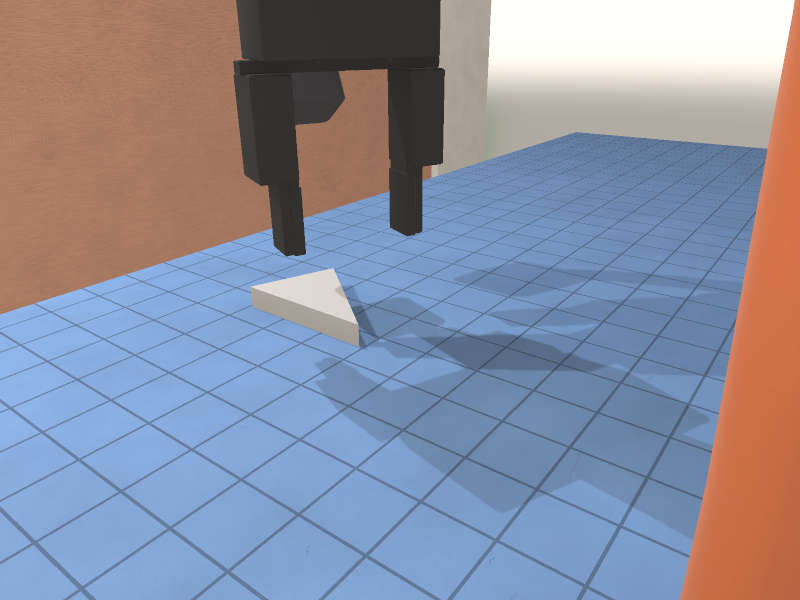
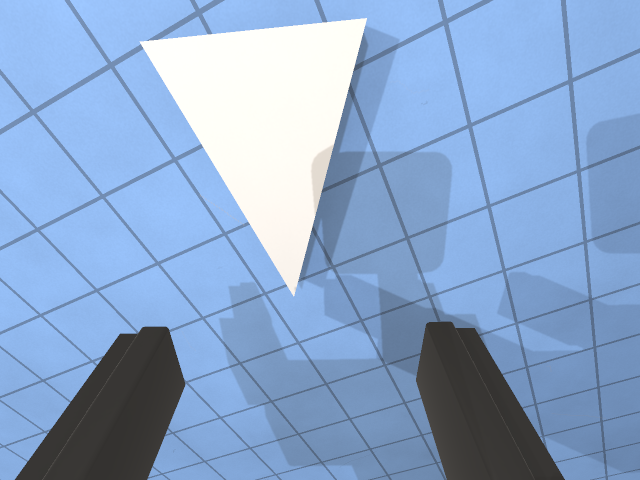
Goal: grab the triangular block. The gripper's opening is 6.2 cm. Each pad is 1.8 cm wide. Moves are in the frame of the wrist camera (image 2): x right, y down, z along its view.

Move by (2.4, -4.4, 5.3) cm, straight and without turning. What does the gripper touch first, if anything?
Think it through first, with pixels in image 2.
Path of the gripper's tip: (299, 354) to (365, 205)
Height above the table: 6.0 cm to -0.7 cm
After 5.1 cm, a finger hits the triangular block at (261, 213).
Answer: The triangular block
